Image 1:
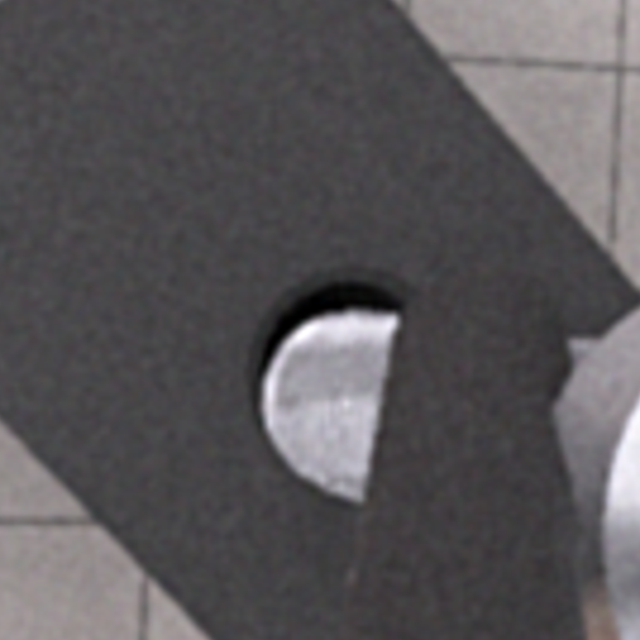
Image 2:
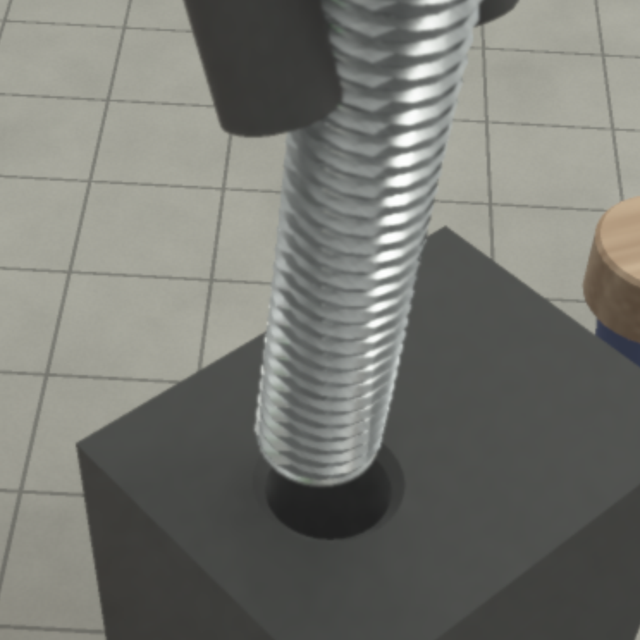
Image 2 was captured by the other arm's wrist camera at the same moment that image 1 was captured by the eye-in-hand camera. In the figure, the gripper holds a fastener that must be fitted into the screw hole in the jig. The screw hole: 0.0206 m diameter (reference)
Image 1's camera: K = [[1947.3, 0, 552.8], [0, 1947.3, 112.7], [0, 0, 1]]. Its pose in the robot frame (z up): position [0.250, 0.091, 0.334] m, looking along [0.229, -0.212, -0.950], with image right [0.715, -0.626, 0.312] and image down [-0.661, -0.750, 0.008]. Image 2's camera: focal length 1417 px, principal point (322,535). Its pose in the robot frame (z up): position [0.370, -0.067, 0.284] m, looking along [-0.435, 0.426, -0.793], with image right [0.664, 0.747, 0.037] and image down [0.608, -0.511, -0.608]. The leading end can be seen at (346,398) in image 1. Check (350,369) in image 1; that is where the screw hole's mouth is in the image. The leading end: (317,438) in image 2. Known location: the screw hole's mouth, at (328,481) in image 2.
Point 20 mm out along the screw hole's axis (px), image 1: (390,394)
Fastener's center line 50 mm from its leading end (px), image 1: (506,441)
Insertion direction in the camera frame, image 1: [-0.31, -0.01, 0.95]
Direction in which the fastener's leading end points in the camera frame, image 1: [-0.38, 0.06, 0.92]
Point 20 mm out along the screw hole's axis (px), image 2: (334,396)
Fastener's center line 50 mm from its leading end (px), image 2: (356,204)
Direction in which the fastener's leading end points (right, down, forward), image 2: [-0.10, 0.54, 0.83]
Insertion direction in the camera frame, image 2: [-0.04, 0.61, 0.79]
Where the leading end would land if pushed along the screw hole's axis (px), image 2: (315,470)
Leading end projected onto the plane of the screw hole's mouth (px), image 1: (332,388)

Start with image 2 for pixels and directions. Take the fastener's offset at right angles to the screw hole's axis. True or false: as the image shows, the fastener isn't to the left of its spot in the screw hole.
False

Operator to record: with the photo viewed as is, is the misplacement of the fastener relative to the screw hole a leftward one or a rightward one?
Leftward

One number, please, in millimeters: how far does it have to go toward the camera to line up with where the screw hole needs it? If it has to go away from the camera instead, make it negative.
+2.1 mm

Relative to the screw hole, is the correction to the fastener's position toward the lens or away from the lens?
Toward the lens

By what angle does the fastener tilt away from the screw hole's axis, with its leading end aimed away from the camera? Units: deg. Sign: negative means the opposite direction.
4.3

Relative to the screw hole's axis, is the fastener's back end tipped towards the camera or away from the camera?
Towards
